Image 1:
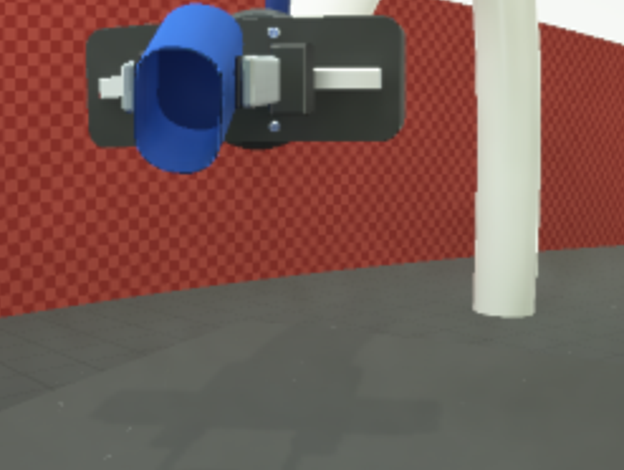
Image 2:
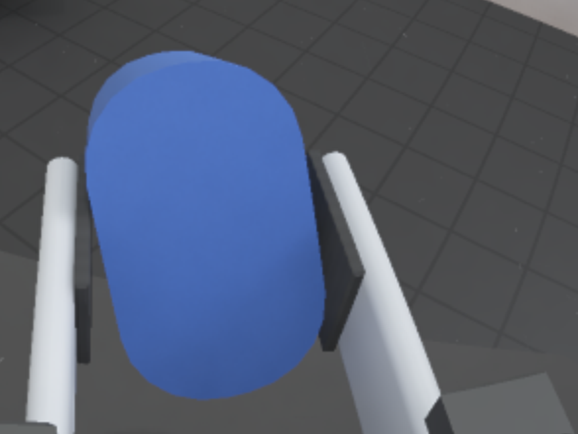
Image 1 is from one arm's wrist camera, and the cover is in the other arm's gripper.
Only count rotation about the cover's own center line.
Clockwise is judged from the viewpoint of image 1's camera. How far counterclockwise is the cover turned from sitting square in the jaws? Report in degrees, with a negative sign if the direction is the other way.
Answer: -12
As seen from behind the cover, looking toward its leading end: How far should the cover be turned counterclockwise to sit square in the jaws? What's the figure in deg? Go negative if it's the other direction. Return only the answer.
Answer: -12
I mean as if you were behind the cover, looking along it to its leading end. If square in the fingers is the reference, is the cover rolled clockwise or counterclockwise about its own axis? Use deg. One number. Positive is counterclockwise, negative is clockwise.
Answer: 12
